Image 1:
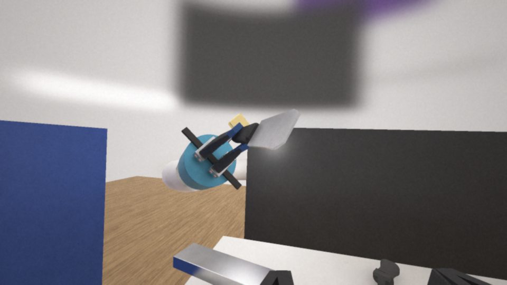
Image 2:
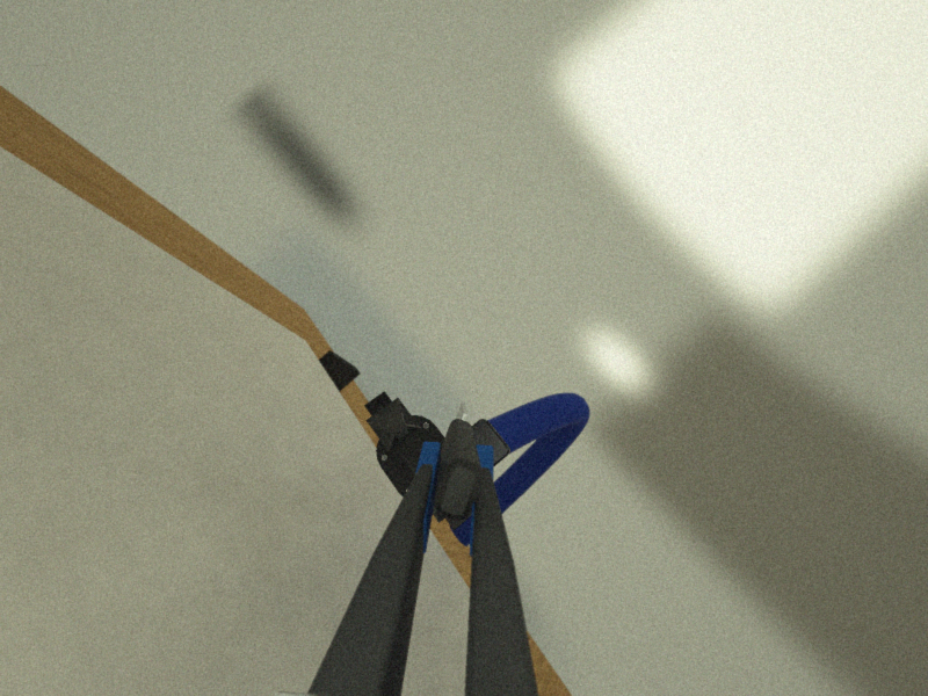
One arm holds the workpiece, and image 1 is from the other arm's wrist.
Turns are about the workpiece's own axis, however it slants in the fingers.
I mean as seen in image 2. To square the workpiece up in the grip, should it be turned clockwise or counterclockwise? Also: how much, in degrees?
Counterclockwise, 17°
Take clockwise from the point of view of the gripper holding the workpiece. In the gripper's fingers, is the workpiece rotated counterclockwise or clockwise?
Clockwise
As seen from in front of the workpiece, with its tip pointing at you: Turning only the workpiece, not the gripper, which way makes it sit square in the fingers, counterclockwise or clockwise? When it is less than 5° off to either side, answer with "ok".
Clockwise
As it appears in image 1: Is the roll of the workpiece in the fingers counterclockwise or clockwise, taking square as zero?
Counterclockwise
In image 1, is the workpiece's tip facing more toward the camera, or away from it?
Toward
